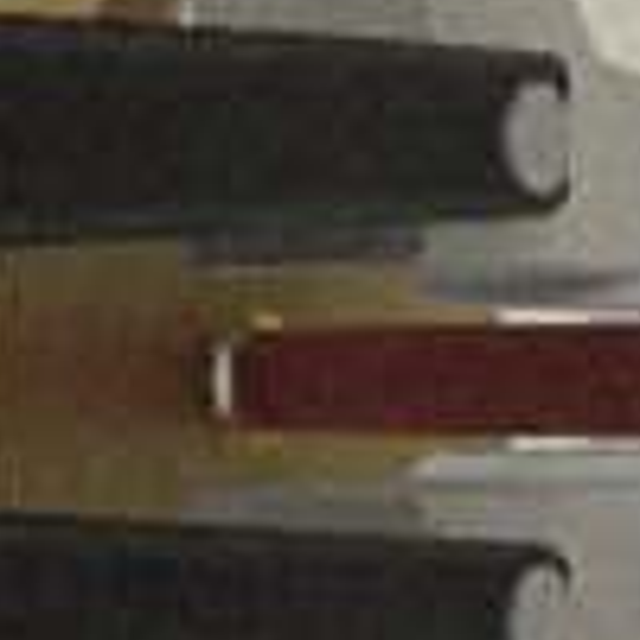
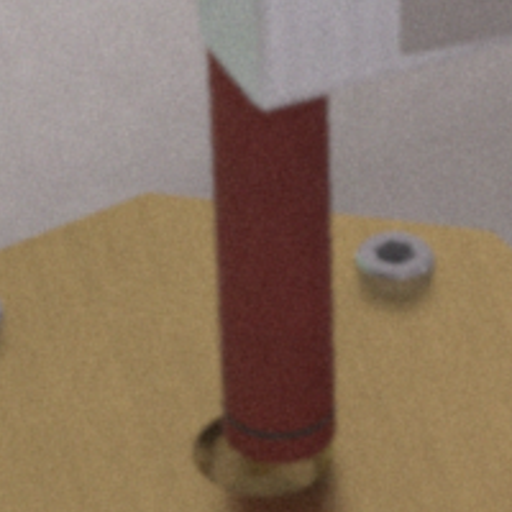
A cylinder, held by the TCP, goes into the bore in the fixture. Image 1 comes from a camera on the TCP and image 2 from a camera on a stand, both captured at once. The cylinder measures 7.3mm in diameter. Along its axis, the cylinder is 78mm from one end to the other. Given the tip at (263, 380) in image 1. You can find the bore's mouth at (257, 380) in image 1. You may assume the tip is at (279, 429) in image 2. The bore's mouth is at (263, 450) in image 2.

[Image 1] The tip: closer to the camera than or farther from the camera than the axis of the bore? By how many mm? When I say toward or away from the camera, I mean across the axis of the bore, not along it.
closer, 1.2 mm
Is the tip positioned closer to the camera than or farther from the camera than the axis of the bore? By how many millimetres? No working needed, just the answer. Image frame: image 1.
closer, 1.2 mm
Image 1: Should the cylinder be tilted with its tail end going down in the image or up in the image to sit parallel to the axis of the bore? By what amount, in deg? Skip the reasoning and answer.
0°
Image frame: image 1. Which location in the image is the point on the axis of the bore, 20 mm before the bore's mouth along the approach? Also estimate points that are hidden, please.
(508, 380)
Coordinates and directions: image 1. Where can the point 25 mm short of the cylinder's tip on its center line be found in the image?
(586, 380)
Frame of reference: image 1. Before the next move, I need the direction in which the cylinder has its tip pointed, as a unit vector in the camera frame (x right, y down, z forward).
[-0.92, 0.00, 0.40]
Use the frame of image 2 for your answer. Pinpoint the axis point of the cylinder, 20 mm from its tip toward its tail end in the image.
(271, 180)
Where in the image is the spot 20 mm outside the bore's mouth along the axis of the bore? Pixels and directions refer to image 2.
(254, 203)
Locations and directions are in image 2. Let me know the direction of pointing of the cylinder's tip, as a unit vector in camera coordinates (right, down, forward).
[-0.12, 0.73, 0.67]
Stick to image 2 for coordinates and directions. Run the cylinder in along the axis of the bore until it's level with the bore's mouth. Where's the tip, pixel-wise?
(280, 445)
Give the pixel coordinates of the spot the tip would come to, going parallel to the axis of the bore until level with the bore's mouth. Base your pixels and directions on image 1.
(246, 380)
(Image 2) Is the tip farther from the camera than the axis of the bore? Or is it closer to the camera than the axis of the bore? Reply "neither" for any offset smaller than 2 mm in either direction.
neither
